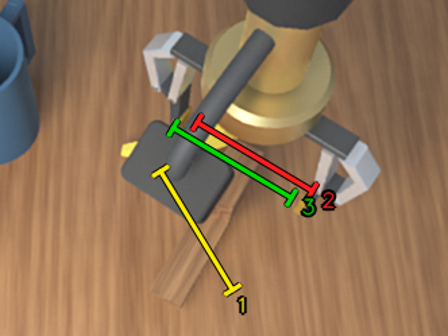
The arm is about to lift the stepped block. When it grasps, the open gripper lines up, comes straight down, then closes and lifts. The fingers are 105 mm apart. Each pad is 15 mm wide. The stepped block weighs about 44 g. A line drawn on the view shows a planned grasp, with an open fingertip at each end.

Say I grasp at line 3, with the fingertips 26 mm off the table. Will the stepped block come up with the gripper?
Yes
